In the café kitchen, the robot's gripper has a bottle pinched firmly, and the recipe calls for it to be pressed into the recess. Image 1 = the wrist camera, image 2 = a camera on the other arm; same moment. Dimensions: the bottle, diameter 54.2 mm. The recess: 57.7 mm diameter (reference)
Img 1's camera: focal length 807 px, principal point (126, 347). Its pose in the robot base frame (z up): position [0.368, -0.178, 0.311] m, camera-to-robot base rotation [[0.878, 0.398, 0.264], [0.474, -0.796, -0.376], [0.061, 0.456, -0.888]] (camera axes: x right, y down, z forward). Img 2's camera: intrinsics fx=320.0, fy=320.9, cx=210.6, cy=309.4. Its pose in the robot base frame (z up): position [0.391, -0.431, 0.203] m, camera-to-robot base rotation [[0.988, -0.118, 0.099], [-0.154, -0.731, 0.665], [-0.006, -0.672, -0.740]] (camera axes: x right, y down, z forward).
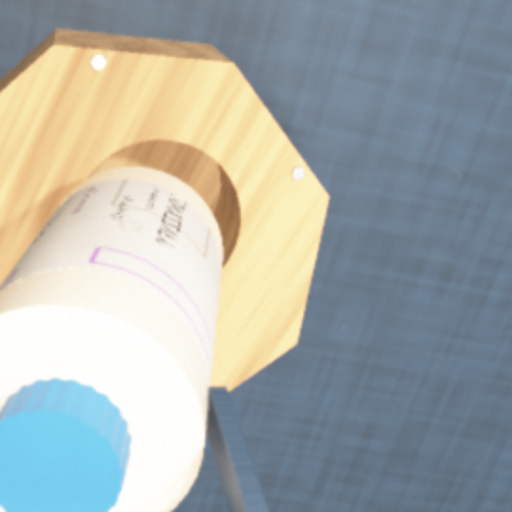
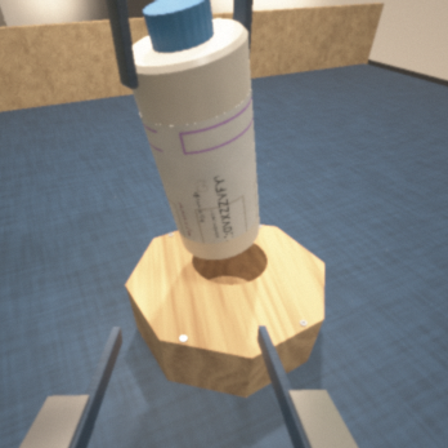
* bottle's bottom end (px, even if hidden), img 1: (135, 251)
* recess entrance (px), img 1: (157, 224)
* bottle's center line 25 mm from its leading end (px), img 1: (123, 281)
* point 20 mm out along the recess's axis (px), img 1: (163, 244)
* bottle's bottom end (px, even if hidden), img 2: (220, 232)
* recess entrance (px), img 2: (229, 258)
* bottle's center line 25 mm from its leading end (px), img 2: (214, 202)
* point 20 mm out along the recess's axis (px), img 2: (230, 236)
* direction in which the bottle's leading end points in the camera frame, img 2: [0.17, 0.57, 0.80]
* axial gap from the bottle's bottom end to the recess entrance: 27.0 mm
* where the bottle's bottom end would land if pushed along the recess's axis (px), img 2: (219, 263)
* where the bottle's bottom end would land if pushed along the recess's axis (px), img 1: (129, 223)
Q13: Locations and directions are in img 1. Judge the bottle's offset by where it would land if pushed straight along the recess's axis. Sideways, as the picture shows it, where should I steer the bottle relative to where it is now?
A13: Further right
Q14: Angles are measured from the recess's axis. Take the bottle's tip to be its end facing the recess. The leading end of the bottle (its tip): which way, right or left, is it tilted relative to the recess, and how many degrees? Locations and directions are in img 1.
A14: Right, 11.1°
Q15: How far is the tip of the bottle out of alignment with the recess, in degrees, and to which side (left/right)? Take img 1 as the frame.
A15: 11.1 degrees, right
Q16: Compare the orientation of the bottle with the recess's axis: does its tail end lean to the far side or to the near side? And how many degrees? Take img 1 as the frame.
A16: near side, 3.2 degrees
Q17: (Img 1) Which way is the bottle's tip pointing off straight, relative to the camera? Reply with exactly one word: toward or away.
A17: away
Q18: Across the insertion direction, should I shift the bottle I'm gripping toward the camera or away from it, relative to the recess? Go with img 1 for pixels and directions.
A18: I should shift it away from the camera.
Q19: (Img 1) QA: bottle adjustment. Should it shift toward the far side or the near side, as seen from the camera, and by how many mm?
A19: Far side, 2.7 mm
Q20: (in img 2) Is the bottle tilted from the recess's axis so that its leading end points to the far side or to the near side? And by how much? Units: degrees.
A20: far side, 7.2 degrees
